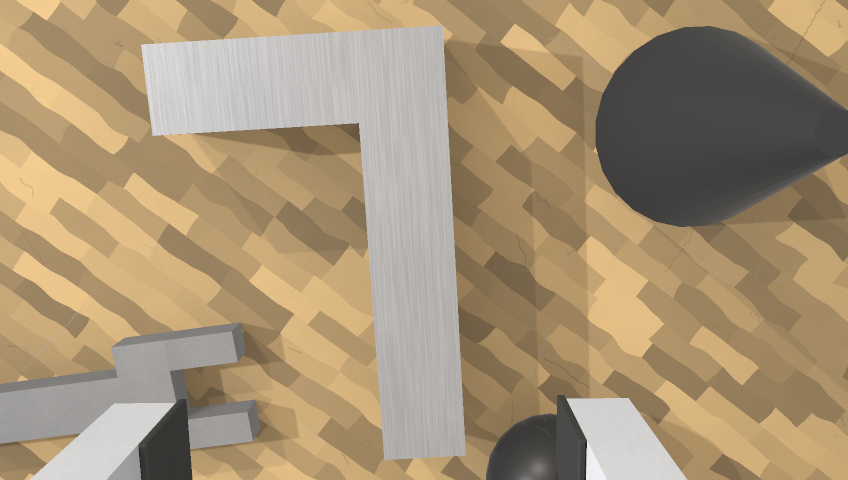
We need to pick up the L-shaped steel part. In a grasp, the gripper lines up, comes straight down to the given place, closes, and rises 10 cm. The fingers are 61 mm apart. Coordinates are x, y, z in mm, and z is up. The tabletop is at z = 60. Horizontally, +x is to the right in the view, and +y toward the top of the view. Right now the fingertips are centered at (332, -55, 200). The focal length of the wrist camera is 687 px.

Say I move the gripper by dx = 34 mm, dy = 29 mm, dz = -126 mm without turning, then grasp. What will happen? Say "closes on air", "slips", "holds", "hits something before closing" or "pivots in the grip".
hits something before closing

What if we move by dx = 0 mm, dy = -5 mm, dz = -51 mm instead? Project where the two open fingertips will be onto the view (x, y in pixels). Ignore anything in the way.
(264, 367) and (516, 364)

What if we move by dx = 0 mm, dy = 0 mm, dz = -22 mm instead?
(228, 396) and (536, 392)
